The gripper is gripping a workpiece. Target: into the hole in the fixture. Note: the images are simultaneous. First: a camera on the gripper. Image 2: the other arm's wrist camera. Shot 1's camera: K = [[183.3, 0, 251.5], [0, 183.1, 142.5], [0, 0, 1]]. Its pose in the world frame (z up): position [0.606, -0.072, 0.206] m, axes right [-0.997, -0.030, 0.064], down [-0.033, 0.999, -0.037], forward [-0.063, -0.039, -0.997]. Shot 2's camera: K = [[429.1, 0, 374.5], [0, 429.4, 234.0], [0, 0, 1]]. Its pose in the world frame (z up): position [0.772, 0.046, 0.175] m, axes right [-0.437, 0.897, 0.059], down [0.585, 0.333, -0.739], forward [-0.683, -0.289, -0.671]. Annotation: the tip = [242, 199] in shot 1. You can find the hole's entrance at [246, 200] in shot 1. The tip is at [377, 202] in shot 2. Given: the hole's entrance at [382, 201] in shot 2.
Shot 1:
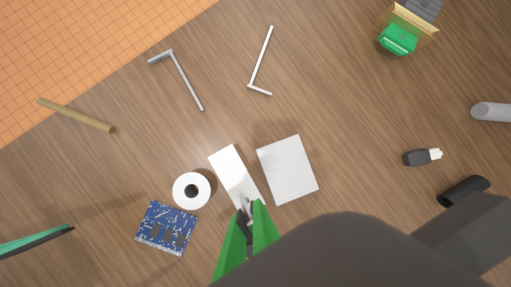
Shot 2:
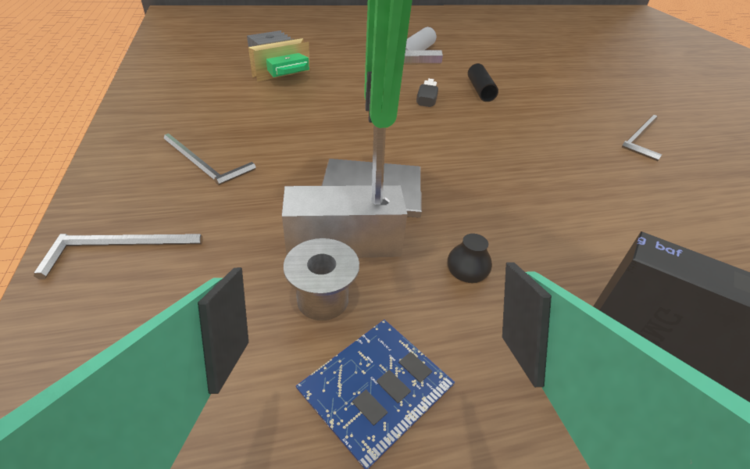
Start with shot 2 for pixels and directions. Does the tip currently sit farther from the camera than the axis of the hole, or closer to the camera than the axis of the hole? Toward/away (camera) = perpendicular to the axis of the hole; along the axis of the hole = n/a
Closer
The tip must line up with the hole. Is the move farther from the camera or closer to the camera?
Farther
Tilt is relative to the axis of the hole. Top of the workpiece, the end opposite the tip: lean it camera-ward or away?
Camera-ward
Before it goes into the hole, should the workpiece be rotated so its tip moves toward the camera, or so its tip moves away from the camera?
It should be rotated so its tip moves away from the camera.
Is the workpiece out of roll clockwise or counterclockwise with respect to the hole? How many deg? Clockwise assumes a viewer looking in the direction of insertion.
Can't tell exactly from this view: somewhere between 14° clockwise and 21° counterclockwise. I'd look again from closer, or from another side.
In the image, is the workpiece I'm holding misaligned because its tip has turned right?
Yes
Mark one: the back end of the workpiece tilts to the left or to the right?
left
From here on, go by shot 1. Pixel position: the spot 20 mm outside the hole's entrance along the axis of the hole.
[247, 207]
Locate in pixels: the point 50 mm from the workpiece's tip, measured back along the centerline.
[248, 214]
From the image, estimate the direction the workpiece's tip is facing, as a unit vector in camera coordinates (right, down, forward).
[-0.13, 0.10, 0.99]
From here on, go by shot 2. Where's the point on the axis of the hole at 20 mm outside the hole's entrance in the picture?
[385, 170]
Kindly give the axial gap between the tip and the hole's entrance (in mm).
1.1 mm
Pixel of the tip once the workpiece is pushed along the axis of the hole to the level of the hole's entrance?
[376, 203]
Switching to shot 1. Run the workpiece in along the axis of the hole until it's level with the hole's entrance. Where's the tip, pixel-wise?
[242, 198]
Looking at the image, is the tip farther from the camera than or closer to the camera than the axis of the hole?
Closer
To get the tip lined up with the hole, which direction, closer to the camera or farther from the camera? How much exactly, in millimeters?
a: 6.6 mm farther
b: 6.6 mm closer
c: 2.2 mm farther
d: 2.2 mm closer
c
